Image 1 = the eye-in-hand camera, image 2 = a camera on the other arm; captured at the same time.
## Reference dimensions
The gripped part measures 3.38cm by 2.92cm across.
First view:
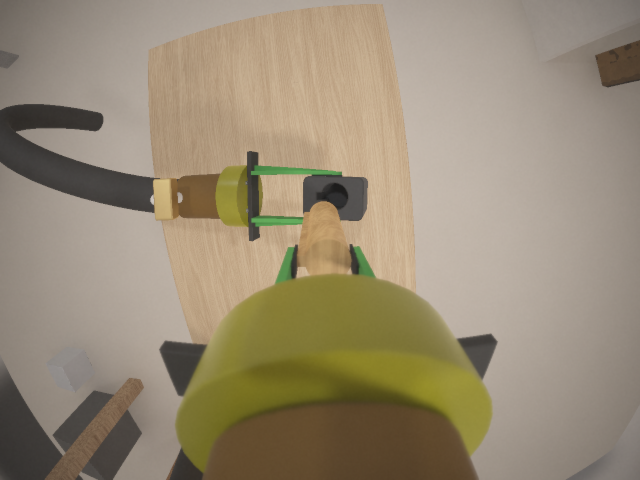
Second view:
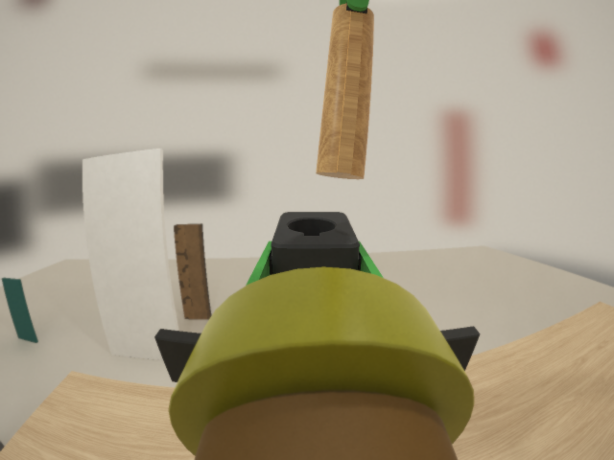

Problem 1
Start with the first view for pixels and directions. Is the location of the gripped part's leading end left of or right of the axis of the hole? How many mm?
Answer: 5 mm left

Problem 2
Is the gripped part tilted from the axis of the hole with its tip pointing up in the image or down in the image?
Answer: up

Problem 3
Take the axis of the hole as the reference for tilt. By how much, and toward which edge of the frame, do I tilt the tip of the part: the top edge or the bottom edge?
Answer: 6.2° toward the bottom edge

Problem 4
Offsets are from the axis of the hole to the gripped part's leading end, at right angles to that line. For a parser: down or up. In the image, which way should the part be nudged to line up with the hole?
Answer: up

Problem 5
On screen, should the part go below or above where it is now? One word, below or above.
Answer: above

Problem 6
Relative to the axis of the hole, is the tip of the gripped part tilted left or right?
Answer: left

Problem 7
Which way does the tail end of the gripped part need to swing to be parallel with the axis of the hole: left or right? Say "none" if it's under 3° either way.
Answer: left

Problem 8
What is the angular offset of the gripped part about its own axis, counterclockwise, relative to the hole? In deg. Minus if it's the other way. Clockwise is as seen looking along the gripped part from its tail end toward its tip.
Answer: -0.1

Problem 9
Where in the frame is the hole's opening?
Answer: [334, 196]

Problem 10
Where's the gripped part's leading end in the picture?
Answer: [323, 215]

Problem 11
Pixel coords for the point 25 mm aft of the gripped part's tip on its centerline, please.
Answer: [324, 221]

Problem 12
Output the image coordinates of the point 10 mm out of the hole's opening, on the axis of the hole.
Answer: [332, 197]

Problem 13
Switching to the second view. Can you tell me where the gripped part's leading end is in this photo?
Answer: [339, 175]

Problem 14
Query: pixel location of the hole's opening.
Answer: [311, 224]

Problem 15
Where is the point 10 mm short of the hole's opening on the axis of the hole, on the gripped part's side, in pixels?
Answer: [311, 209]

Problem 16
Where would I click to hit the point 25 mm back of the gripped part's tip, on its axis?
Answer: [343, 136]

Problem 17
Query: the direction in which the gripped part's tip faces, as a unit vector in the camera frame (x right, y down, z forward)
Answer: [-0.10, 0.99, 0.11]

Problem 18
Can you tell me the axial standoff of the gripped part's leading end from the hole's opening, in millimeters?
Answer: 32

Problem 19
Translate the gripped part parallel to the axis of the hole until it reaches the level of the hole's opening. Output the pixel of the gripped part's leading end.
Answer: [338, 226]

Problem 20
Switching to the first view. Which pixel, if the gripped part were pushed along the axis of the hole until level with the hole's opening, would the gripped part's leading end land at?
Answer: [329, 211]

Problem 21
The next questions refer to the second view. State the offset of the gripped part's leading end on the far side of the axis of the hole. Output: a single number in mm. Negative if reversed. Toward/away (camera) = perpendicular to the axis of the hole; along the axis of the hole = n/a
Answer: -4
